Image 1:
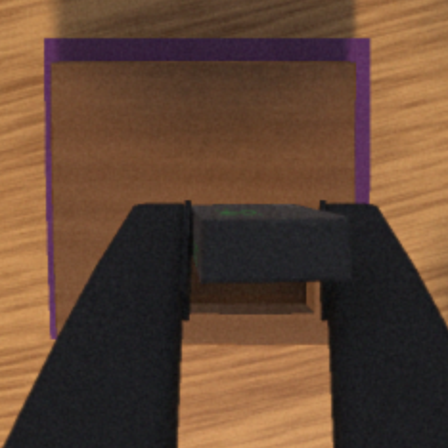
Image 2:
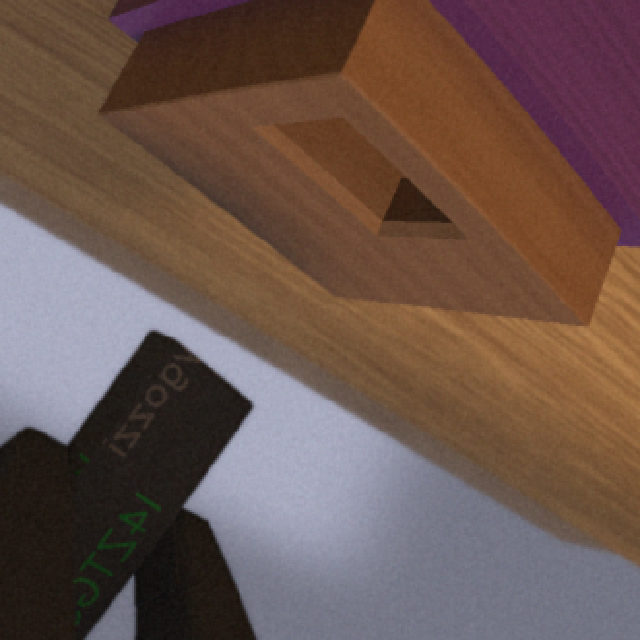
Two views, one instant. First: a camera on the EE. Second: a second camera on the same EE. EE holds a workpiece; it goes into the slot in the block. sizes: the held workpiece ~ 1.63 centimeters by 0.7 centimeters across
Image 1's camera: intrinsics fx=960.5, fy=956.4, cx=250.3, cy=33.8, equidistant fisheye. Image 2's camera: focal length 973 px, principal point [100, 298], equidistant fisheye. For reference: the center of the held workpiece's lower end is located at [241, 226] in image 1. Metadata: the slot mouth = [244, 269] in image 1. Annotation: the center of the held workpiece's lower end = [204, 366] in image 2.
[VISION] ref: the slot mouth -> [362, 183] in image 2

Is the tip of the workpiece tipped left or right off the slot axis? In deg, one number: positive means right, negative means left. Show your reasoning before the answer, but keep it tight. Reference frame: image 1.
Tip at [241, 226]
30 mm back along its center line: [260, 239]
If it were straight, that would be at [238, 269]
The difference has a component of 21.6 px right
At about 7.9 px/mm, that's 21.6 / 7.9 = 2.7 mm
Its tail end leans asin(2.7 / 30) = 5° that way, so its tip points left
Final answer: -5
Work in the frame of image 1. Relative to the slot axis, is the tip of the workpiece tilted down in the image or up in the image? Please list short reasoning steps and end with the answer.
Tip at [241, 226]
30 mm back along its center line: [260, 239]
If it were straight, that would be at [238, 269]
The difference has a component of 29.4 px up in the image
At about 7.62 px/mm, that's 29.4 / 7.62 = 3.9 mm
Its tail end leans asin(3.9 / 30) = 7° that way, so its tip points down in the image
Final answer: Down
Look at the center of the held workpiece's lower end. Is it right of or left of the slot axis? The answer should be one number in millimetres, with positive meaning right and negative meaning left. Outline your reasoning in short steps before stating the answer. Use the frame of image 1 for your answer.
Tip at [241, 226], slot at [244, 269]
Gap along the axis ≈ 28.7 mm
Pushed straight in, it lands at [243, 197]
Its miss has a component of 0.2 px left
Scale that way ≈ 5.32 px/mm
Offset = 0.2 / 5.32 = 0.0 mm
Final answer: 0.0
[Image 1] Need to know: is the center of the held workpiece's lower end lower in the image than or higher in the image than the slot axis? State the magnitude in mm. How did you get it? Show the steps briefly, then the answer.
Tip at [241, 226], slot at [244, 269]
Gap along the axis ≈ 28.7 mm
Pushed straight in, it lands at [243, 197]
Its miss has a component of 72.0 px up in the image
Scale that way ≈ 5.16 px/mm
Offset = 72.0 / 5.16 = 14.0 mm
Final answer: 14.0 mm higher
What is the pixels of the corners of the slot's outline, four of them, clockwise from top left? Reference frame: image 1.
[180, 232], [307, 232], [307, 306], [181, 305]
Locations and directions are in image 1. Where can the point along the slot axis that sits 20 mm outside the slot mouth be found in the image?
[242, 296]
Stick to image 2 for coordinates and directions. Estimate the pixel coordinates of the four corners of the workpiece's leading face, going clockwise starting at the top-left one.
[156, 330], [177, 340], [251, 401], [229, 389]
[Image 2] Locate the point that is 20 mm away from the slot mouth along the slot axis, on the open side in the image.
[299, 318]
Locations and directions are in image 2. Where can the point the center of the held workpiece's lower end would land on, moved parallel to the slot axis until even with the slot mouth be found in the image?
[294, 184]
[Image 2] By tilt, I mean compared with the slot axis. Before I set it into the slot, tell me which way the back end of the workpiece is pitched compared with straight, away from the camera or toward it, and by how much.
Away from the camera by 3°
